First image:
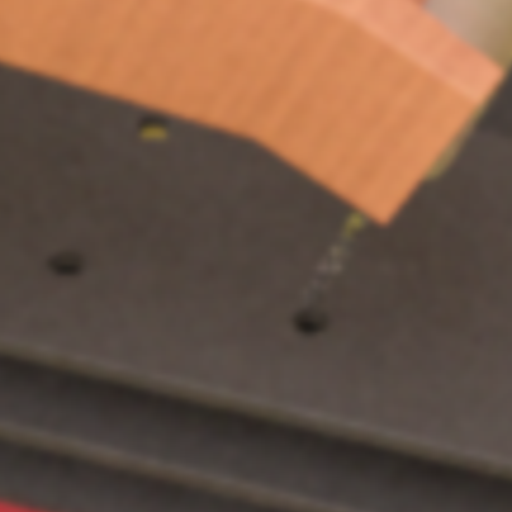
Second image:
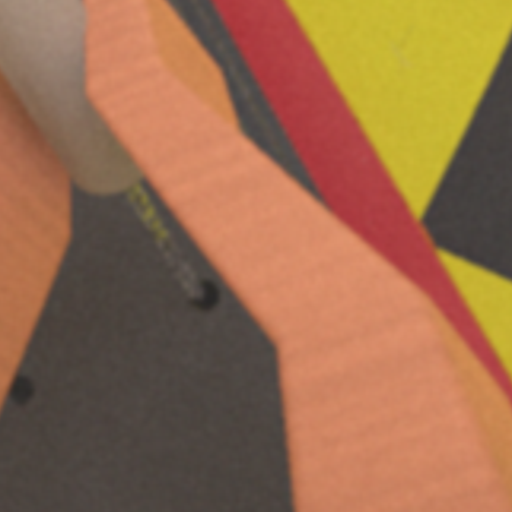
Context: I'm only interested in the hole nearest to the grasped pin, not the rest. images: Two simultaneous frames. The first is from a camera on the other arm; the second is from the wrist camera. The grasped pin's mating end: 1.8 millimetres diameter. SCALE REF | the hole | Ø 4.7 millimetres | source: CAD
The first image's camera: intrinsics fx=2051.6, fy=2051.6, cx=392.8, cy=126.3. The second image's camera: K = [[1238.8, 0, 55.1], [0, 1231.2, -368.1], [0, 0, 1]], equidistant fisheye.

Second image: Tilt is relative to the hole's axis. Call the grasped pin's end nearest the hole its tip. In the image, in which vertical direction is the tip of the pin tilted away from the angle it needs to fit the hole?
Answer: Down

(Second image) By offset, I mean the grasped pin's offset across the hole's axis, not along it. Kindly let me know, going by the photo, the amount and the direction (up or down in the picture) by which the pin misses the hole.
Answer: Down, 0.7 mm

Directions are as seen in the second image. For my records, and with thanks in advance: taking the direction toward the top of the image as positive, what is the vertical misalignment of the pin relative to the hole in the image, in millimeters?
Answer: -0.7 mm

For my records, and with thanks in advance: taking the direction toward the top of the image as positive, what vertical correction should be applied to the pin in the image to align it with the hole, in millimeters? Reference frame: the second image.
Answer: +0.7 mm
